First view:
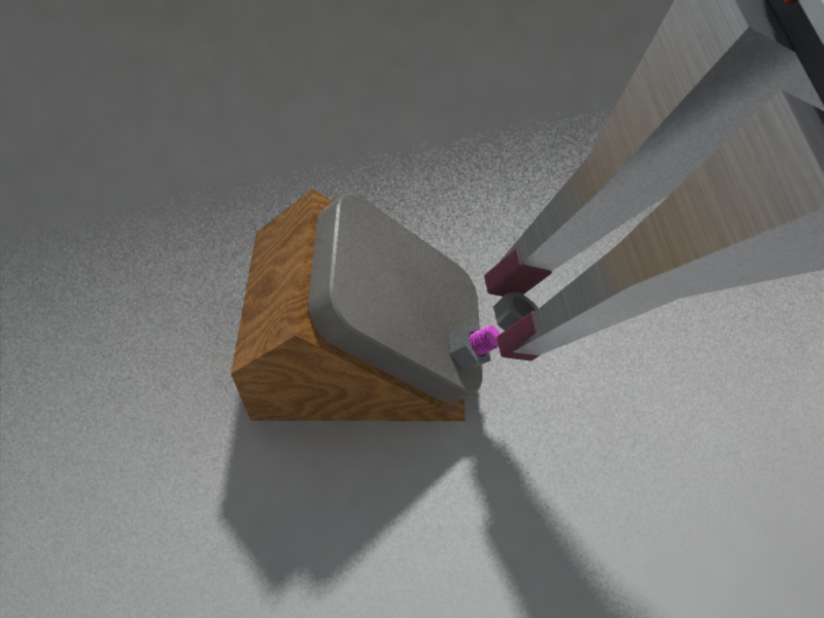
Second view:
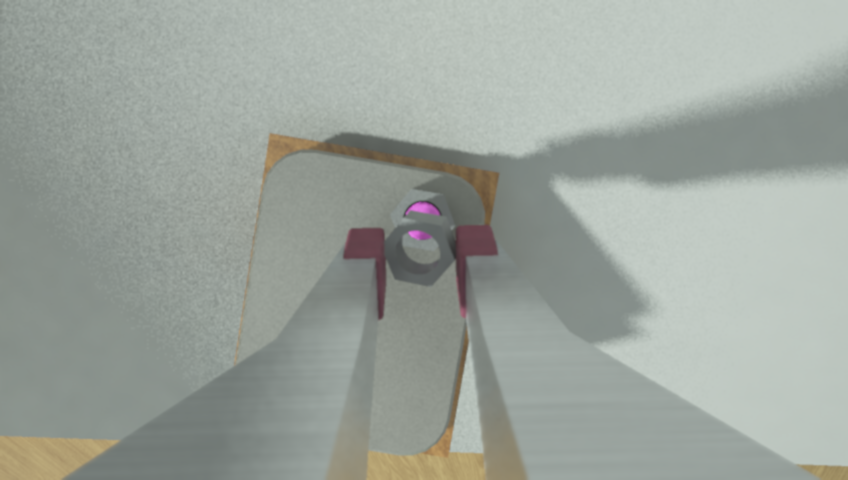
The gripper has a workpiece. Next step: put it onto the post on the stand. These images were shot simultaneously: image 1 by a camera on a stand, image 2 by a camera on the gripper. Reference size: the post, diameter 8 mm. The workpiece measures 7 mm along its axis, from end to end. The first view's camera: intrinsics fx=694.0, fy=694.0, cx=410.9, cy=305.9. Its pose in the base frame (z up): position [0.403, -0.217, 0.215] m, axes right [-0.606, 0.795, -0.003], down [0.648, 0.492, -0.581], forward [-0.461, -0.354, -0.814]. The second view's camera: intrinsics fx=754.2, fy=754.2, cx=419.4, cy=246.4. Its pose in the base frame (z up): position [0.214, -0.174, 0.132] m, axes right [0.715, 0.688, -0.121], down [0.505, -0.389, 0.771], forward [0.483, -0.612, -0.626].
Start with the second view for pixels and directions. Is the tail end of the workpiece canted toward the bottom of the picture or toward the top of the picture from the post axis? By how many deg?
Down, 12°
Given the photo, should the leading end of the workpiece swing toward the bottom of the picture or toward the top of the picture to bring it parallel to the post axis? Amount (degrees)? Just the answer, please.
Down, 12°
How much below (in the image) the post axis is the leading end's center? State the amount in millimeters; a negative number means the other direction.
4
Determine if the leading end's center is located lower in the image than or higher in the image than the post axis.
Lower
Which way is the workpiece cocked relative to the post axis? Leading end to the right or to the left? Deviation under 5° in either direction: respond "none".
Right
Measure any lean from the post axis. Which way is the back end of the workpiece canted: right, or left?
It's canted left.
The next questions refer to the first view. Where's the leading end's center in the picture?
[510, 321]
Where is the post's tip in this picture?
[494, 335]
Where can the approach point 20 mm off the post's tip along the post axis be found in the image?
[546, 311]
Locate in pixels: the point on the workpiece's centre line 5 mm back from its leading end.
[520, 312]
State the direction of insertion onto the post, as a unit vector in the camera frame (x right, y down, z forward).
[-0.72, 0.40, 0.56]
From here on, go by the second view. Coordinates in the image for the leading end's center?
[423, 242]
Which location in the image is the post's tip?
[422, 221]
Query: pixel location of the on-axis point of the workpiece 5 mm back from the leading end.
[419, 250]
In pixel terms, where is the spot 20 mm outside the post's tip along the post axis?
[423, 227]
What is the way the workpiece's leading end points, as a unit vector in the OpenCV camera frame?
[0.19, -0.29, 0.94]
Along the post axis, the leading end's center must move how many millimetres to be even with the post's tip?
9 mm
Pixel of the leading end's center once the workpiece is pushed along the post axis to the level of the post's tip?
[423, 239]
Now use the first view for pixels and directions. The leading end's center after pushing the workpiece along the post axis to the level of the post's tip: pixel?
[487, 333]
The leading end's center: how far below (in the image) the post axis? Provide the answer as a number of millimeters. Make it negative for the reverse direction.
-2
